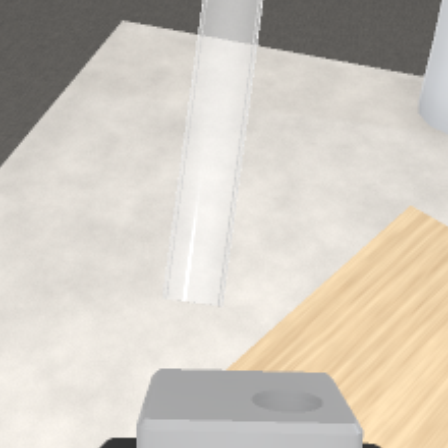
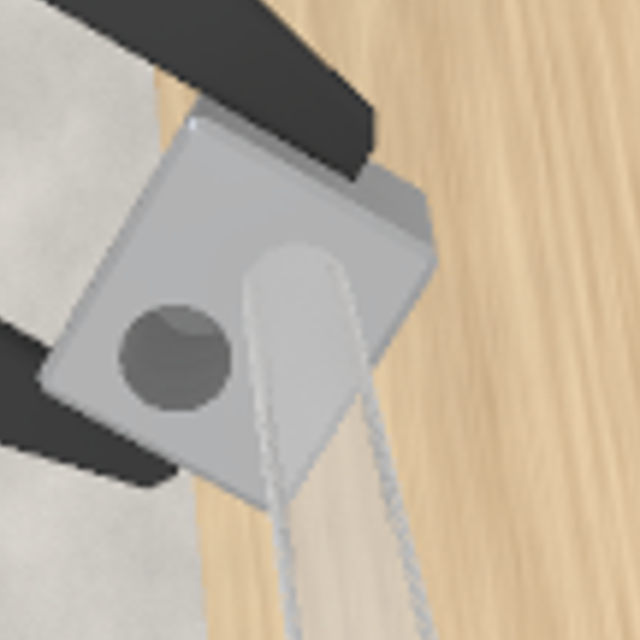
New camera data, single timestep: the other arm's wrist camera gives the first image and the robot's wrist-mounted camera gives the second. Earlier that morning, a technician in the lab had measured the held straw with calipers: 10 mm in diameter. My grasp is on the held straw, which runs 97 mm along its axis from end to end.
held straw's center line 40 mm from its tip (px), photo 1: (224, 63)
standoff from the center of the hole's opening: 14 mm
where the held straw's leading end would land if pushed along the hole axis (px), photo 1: (190, 387)
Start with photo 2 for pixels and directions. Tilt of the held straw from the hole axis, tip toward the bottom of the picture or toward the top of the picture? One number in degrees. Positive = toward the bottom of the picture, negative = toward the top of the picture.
-11
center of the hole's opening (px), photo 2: (175, 358)
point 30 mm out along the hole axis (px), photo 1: (295, 211)
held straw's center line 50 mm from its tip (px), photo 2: (351, 586)
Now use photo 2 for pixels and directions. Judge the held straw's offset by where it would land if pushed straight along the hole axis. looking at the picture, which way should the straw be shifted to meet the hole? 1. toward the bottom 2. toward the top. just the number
1
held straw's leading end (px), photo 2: (295, 292)
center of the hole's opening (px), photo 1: (287, 400)
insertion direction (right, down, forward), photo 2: [0.00, -0.24, 0.97]
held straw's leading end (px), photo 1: (192, 302)
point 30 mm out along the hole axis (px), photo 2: (145, 453)
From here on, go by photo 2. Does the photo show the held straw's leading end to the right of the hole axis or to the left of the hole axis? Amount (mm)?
right, 13 mm
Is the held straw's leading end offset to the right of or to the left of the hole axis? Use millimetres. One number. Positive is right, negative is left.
13
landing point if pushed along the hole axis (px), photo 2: (300, 257)
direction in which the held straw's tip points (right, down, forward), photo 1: [-0.13, 0.99, -0.04]
